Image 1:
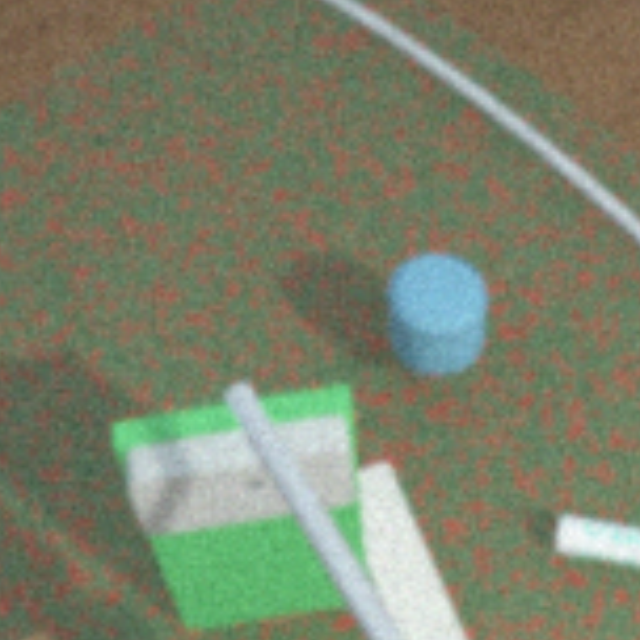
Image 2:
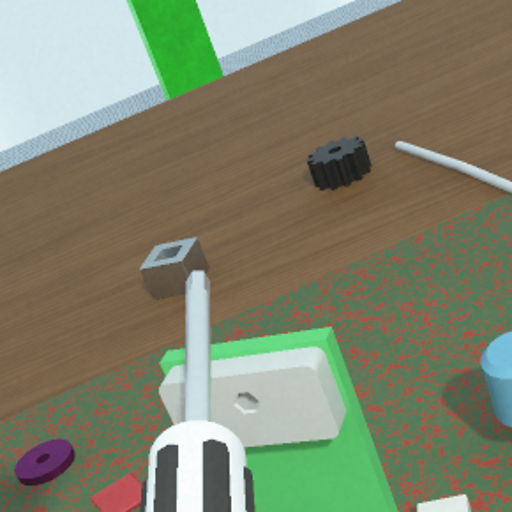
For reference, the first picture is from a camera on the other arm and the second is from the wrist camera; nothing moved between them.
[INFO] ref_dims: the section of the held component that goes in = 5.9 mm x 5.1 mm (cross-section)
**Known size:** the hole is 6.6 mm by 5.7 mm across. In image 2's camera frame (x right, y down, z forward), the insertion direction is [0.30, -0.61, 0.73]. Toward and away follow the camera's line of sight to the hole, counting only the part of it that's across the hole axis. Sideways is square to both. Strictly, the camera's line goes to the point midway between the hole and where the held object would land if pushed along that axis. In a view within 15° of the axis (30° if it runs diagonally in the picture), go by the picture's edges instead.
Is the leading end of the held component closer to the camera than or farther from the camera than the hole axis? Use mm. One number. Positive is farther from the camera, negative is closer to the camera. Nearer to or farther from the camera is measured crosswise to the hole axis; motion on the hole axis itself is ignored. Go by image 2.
-30.3
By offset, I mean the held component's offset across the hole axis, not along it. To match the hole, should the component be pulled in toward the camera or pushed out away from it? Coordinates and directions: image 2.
Pushed out
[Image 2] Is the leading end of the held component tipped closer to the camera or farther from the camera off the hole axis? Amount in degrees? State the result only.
Farther, 14 degrees
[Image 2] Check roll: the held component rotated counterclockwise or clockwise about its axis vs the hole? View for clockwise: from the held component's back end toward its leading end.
Clockwise
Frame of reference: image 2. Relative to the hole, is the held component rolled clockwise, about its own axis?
Yes
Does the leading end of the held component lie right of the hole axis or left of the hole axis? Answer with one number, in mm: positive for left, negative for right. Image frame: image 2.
27.2
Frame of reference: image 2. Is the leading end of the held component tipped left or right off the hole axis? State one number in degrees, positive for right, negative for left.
-15
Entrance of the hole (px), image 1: [247, 487]
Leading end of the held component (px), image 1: [236, 391]
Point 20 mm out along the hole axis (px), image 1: [257, 567]
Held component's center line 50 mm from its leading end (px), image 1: [359, 595]
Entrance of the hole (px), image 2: [246, 402]
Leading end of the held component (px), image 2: [198, 279]
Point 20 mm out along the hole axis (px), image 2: [223, 448]
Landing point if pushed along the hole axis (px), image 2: [200, 275]
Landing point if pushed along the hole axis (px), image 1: [235, 383]
